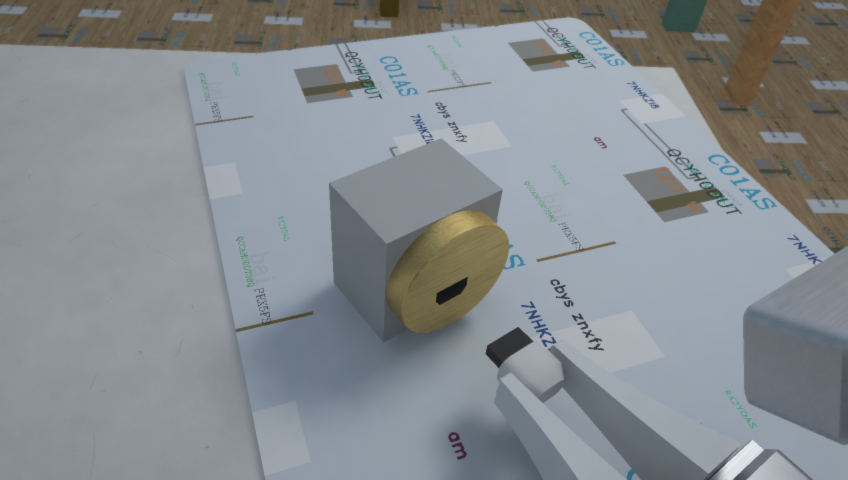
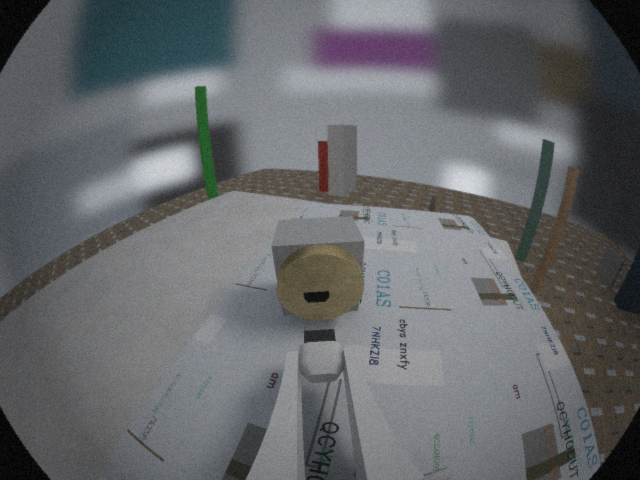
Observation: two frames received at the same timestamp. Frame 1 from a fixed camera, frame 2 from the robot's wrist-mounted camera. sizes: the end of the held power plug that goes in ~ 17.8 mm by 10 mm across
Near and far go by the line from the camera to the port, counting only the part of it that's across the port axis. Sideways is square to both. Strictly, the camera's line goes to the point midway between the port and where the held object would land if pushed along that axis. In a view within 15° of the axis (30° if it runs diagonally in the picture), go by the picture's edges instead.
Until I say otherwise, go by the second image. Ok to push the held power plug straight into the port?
Yes. It's lined up and straight, so push it straight in.
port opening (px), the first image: x=451, y=292
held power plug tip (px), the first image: x=501, y=342
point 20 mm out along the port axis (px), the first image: x=479, y=320
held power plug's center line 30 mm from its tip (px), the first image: x=549, y=393
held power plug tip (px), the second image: x=319, y=334
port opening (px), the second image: x=316, y=297
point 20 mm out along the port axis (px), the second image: x=318, y=317
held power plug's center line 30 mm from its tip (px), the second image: x=322, y=378
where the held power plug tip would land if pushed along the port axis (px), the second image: x=316, y=297
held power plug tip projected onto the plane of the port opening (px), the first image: x=451, y=291
